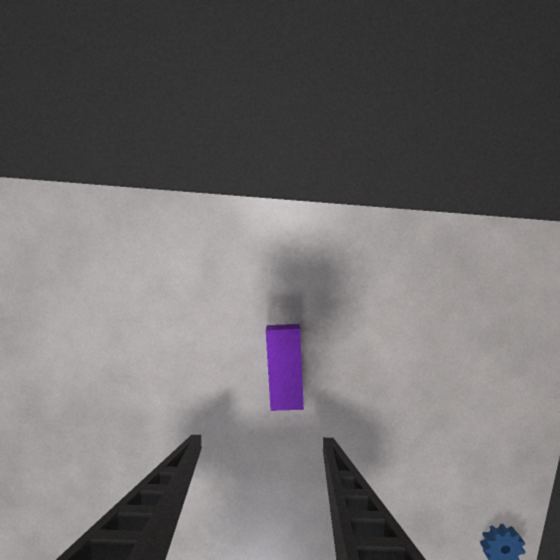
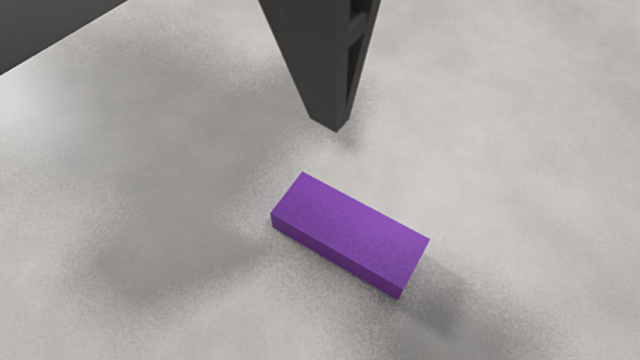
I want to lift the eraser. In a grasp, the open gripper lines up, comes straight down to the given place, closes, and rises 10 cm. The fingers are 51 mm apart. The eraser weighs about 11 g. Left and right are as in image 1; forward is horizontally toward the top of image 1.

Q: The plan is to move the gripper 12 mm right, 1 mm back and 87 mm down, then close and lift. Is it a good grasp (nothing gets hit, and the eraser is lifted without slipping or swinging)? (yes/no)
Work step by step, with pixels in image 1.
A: Open fingertips: [250, 363] and [328, 365]
Their height above the table: 3 mm
Way in: clear.
The fingers overlap it by 9 mm from their tips.
Width at the pads: 21 mm
Once gripped, the pads press on it head-on.
Weight: about 11 g
Center of mass: [285, 367], 1 mm horizontally from the middle of where it's gripped
The pads can hold that.
Answer: yes

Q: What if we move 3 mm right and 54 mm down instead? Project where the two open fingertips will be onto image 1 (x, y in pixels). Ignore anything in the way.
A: [229, 384] and [319, 385]

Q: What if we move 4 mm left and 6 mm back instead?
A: [193, 455] and [313, 457]
